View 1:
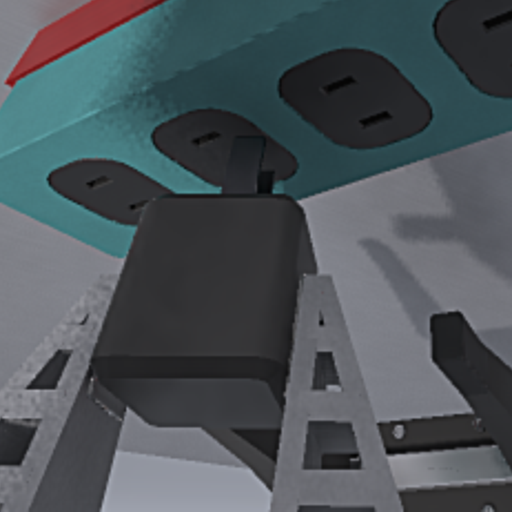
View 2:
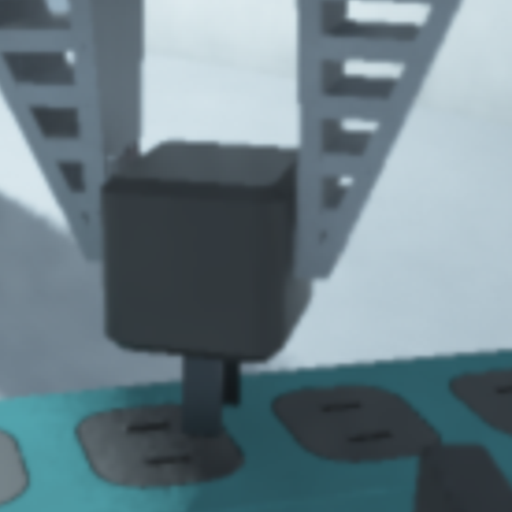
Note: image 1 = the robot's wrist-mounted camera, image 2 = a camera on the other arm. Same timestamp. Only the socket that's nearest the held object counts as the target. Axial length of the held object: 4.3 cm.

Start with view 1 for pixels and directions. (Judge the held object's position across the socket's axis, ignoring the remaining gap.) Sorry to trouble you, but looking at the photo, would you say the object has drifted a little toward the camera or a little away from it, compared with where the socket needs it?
toward
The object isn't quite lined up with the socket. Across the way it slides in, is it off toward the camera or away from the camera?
toward
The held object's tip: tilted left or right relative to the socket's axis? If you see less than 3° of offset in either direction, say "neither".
neither
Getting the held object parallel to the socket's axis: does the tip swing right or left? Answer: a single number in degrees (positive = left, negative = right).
0
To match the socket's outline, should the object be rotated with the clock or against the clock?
against
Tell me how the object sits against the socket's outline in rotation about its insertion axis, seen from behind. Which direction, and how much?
Clockwise, 31 degrees
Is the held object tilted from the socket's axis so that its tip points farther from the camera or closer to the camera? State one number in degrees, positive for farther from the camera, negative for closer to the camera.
0
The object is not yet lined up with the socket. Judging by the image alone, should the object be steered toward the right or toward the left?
Toward the left
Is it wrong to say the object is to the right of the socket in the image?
No
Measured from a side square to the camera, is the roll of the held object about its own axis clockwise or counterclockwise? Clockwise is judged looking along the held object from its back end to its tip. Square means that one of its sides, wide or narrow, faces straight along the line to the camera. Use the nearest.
counterclockwise
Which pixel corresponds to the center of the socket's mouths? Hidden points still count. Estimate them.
(226, 153)
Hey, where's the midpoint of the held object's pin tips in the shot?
(256, 154)
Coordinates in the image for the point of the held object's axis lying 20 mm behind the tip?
(235, 251)
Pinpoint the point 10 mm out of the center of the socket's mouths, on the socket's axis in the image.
(215, 196)
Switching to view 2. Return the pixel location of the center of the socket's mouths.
(157, 442)
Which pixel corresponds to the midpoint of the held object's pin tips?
(212, 419)
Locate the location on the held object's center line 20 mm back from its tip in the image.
(212, 304)
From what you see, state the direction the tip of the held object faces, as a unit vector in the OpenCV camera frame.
[0.03, 0.88, 0.47]
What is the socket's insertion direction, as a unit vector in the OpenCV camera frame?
[0.03, 0.88, 0.47]
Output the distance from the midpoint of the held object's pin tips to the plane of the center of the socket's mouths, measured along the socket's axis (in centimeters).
0.31
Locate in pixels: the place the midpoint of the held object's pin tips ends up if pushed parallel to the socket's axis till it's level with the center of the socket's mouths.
(211, 437)
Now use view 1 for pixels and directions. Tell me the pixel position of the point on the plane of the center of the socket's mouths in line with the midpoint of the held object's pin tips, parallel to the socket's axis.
(259, 141)
